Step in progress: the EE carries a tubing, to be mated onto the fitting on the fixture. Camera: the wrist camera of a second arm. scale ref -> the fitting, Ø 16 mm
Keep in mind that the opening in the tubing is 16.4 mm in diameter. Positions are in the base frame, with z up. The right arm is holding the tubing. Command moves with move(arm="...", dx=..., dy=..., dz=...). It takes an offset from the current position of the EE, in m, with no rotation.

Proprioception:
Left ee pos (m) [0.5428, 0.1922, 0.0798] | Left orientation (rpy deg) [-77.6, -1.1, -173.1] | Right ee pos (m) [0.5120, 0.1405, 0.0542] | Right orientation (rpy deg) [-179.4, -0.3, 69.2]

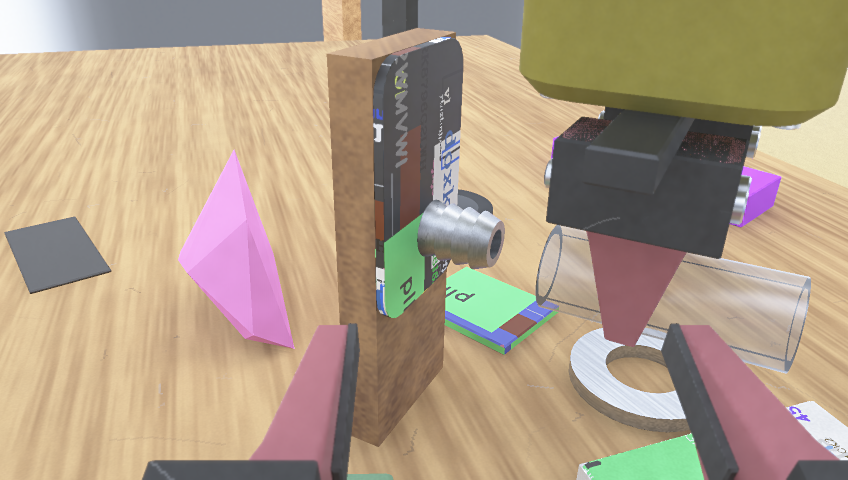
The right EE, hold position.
move(arm="right", dx=0.0000, dy=0.0000, dz=0.0000)
